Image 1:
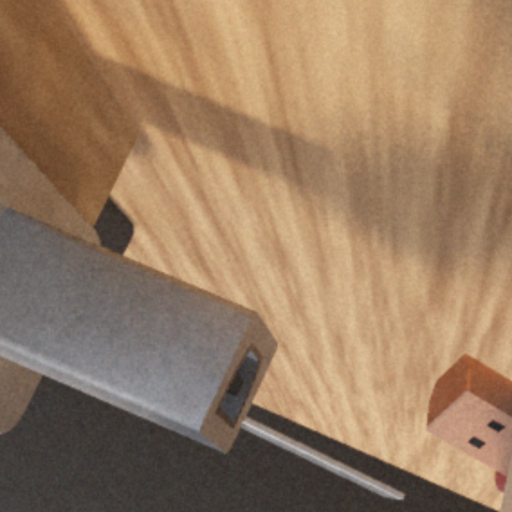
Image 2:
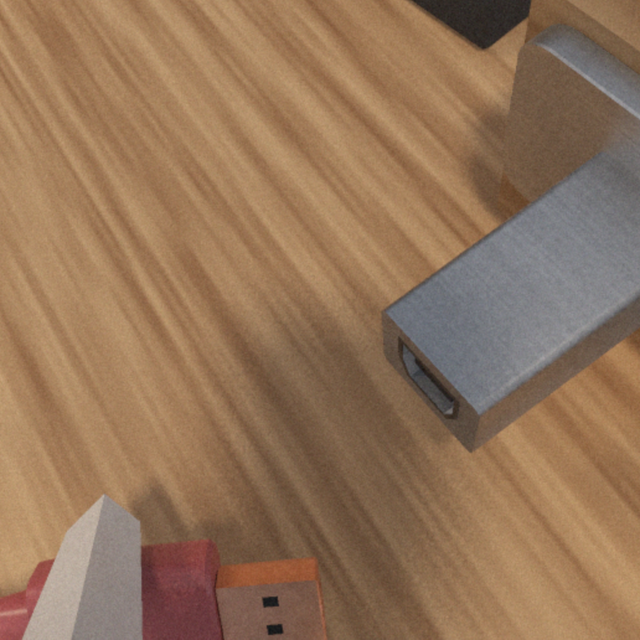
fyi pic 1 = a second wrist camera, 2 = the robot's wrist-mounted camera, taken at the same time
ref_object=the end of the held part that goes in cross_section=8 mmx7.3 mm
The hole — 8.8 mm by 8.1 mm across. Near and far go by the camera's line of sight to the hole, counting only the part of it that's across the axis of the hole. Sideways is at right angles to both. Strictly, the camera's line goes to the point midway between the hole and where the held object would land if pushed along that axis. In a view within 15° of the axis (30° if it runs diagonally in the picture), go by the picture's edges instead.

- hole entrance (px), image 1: (241, 385)
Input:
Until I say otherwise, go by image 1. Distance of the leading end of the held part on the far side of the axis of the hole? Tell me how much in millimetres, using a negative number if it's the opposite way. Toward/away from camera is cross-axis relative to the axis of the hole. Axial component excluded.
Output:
-9.3
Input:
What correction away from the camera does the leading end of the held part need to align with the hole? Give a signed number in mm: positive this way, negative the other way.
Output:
9.3
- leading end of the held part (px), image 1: (448, 388)
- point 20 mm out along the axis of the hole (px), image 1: (390, 449)
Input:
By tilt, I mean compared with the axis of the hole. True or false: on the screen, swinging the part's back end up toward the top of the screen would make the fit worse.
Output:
False
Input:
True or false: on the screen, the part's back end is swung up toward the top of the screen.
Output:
False
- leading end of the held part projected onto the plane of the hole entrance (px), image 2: (485, 470)
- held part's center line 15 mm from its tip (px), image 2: (196, 604)
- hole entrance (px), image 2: (427, 383)
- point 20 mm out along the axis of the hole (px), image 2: (291, 483)
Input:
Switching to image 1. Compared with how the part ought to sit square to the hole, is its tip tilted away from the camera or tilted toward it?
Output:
Toward it
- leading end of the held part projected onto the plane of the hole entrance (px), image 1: (251, 305)
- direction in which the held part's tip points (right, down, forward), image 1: [-0.79, -0.44, -0.42]
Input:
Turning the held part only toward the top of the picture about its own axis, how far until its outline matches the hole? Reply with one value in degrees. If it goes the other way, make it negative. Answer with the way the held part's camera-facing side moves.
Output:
-39
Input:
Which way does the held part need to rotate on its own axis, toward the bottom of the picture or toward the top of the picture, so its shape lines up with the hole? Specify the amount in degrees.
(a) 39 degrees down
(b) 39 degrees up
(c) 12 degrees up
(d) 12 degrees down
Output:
a
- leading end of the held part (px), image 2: (321, 594)
